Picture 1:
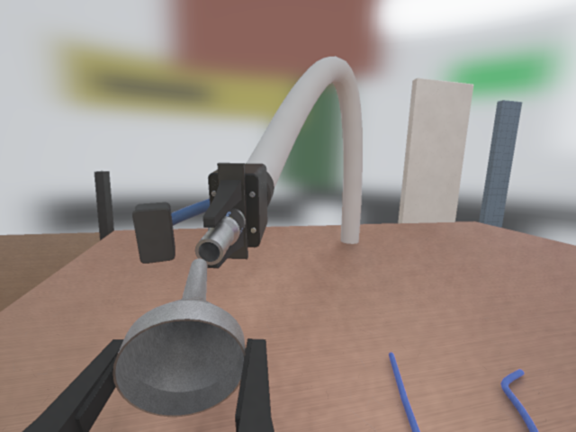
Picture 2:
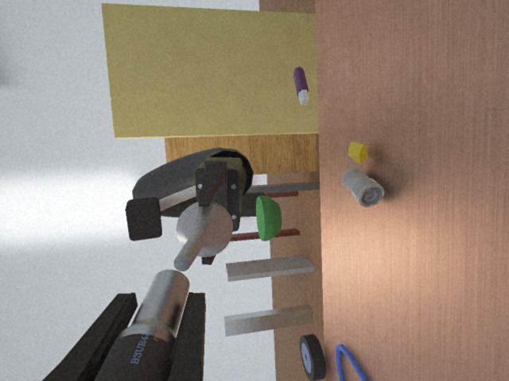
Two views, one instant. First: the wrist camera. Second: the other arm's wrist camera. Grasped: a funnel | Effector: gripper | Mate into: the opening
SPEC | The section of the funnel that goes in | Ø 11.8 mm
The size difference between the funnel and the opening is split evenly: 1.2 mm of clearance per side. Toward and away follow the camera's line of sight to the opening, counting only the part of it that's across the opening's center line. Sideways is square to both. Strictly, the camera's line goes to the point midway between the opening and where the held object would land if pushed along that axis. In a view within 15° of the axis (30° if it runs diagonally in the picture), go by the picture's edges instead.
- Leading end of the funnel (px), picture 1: (199, 265)
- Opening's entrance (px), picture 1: (209, 252)
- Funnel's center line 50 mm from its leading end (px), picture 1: (190, 321)
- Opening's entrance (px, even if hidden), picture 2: (171, 284)
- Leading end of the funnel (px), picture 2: (182, 263)
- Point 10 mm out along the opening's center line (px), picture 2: (176, 271)
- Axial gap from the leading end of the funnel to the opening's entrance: 14.2 mm
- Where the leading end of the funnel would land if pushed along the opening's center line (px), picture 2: (175, 281)
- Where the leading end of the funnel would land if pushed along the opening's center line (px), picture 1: (206, 255)
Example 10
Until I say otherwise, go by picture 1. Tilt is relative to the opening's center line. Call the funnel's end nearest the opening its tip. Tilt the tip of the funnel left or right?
Right
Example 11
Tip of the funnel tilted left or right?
Left
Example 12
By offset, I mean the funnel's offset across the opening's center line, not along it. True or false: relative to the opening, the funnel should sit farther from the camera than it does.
False
